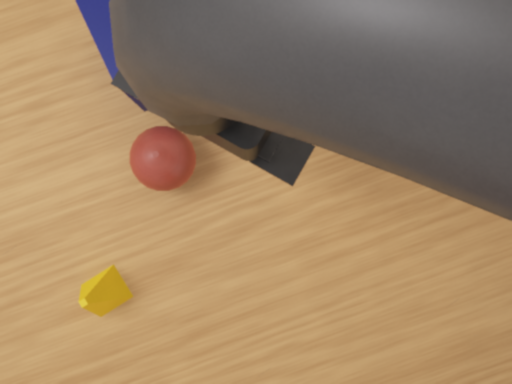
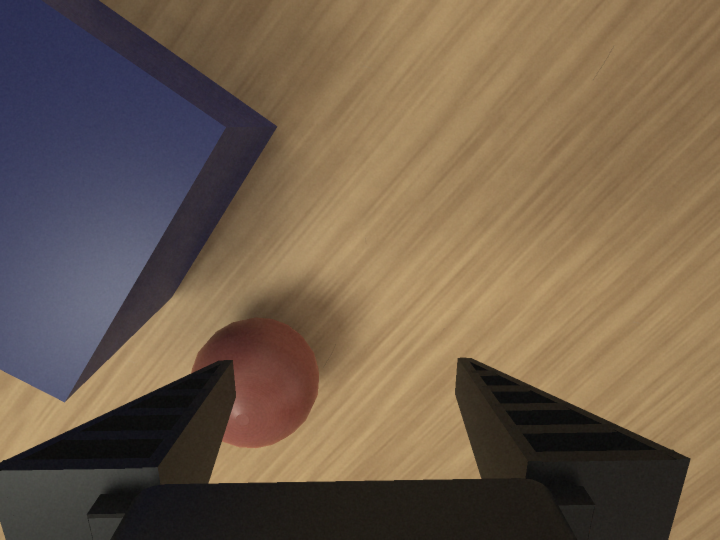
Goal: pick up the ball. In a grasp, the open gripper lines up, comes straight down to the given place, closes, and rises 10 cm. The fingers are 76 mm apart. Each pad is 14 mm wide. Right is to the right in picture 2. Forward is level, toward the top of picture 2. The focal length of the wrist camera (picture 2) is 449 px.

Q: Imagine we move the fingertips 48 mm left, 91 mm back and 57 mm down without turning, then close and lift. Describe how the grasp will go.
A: The fingers miss it, and close on air.
